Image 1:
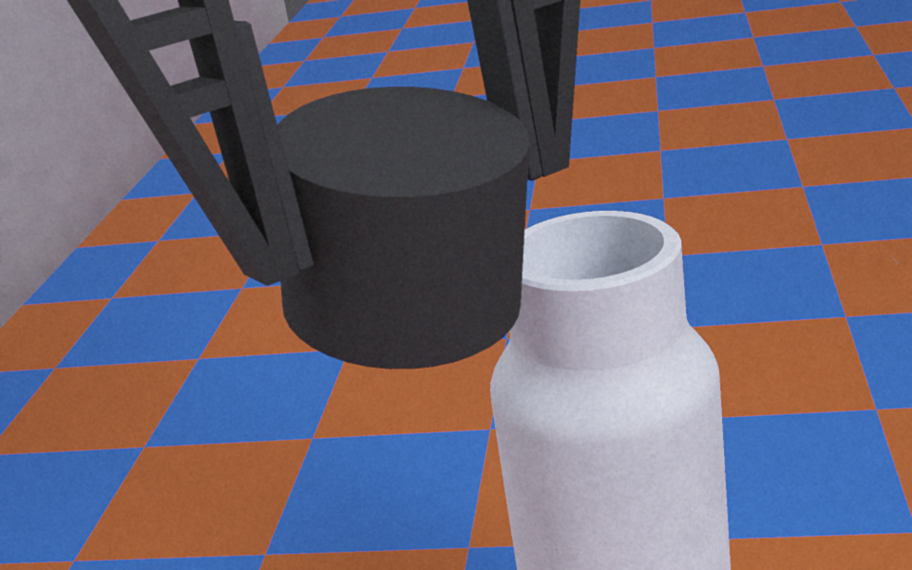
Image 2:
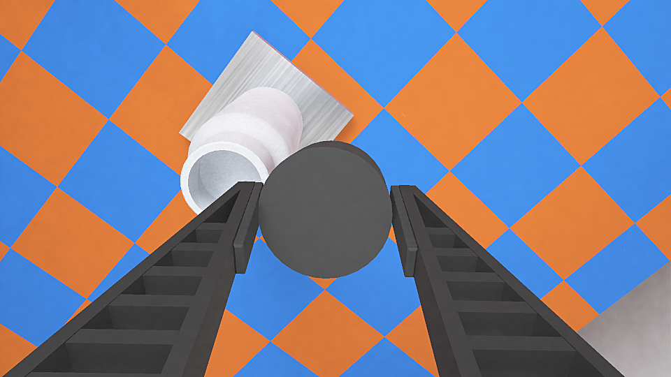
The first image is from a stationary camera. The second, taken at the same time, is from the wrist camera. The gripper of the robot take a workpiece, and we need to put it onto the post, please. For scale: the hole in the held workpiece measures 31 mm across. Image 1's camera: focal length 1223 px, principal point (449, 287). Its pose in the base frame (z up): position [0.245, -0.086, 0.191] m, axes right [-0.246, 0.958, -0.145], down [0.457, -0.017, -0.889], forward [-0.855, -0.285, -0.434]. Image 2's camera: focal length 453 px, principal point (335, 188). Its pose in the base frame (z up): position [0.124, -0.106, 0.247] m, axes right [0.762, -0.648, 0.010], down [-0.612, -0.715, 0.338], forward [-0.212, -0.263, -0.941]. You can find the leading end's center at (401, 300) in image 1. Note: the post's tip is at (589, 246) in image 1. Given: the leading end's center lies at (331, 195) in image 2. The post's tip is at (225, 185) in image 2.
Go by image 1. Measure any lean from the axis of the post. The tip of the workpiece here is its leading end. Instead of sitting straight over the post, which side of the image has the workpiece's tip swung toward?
Left
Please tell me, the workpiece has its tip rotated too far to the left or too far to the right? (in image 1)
Too far to the left.
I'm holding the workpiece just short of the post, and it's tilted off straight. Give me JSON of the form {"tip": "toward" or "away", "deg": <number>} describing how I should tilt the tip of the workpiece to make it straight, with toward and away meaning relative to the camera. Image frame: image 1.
{"tip": "toward", "deg": 6.3}
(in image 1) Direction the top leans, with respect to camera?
Toward the camera.
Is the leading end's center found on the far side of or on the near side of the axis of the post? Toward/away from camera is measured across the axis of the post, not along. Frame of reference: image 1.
near side
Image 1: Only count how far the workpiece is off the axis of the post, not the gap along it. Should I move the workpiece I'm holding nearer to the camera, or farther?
I should move it farther.
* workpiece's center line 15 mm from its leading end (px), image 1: (401, 213)
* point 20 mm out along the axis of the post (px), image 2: (209, 209)
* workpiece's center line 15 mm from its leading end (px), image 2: (327, 205)
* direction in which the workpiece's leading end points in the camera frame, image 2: [0.06, -0.17, 0.98]
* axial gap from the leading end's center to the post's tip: 3.5 mm
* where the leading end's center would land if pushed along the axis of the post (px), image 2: (331, 192)
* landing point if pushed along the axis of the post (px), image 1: (405, 321)
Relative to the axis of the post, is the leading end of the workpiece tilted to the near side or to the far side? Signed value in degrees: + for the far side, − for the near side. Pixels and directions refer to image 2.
8.4
